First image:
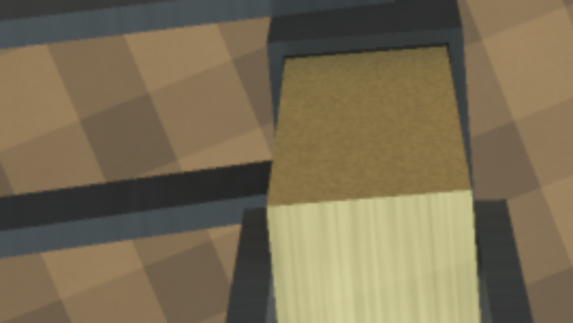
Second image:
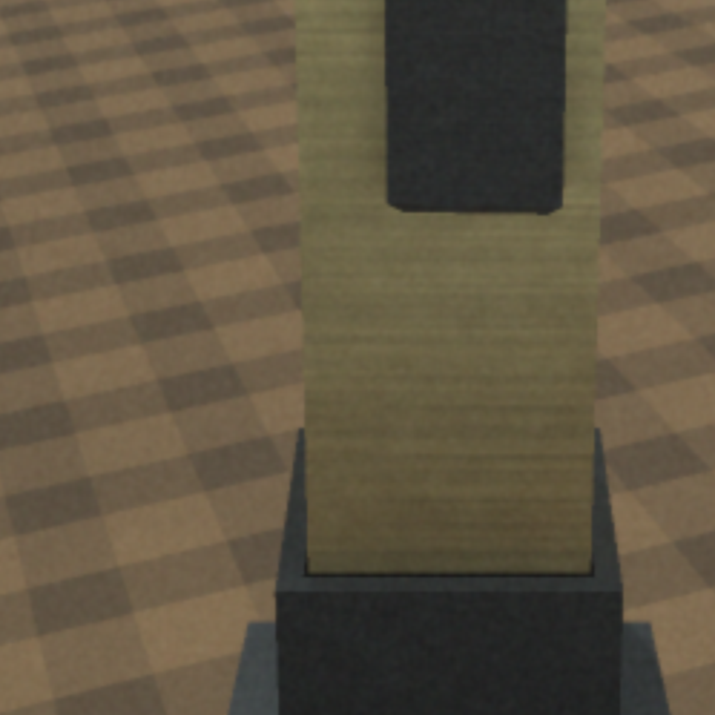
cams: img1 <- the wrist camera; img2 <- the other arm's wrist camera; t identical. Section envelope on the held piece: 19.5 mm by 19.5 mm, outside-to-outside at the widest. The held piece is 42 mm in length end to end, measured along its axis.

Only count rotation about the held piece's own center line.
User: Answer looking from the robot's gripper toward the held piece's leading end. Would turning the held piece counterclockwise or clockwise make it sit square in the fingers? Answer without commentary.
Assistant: Clockwise

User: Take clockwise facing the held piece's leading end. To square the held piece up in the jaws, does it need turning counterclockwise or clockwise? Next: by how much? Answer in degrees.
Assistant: Counterclockwise, 2.8°

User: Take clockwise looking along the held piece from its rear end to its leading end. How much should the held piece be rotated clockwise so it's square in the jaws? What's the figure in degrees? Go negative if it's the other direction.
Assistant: 2.8

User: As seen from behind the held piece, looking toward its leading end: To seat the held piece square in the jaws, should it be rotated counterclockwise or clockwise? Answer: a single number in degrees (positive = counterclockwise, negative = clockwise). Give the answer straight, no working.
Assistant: -2.8
